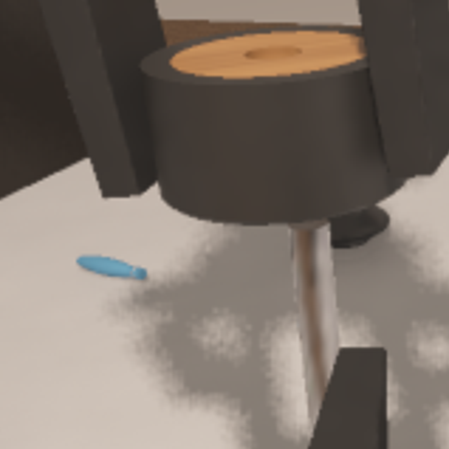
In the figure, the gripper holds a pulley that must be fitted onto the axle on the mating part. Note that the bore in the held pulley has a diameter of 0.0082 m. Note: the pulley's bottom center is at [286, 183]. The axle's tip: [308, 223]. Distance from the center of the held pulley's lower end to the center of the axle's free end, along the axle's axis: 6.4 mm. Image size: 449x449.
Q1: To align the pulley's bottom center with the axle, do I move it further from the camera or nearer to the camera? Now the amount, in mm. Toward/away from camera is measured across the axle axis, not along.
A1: 0 mm
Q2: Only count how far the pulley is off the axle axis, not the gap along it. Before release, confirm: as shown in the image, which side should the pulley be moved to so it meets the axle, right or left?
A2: Right
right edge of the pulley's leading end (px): [410, 172]
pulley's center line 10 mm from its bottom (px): [279, 117]
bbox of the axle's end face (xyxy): [287, 216, 328, 230]
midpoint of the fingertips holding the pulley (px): [284, 165]
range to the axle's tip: 18.4 cm
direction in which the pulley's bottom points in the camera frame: [0.05, 0.90, 0.43]
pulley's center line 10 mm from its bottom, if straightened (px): [279, 117]
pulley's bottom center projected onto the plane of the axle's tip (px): [291, 225]
